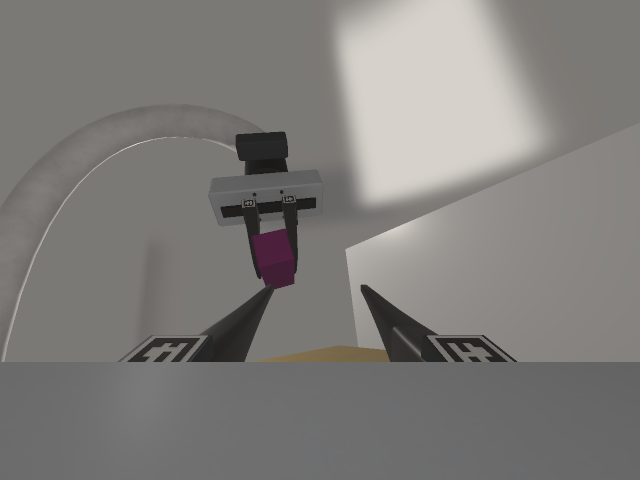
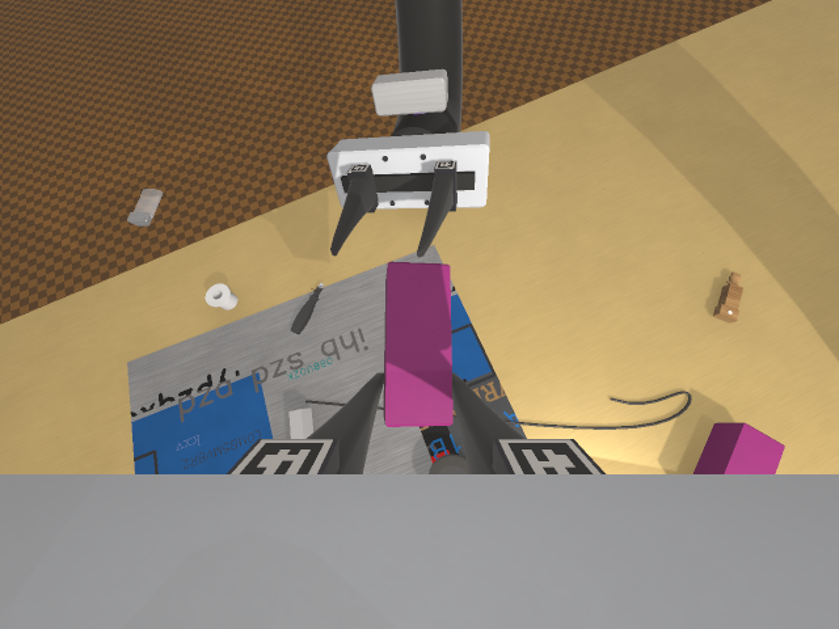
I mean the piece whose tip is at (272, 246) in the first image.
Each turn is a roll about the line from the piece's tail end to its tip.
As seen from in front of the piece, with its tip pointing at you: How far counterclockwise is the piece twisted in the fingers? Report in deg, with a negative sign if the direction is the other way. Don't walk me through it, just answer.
+7.2
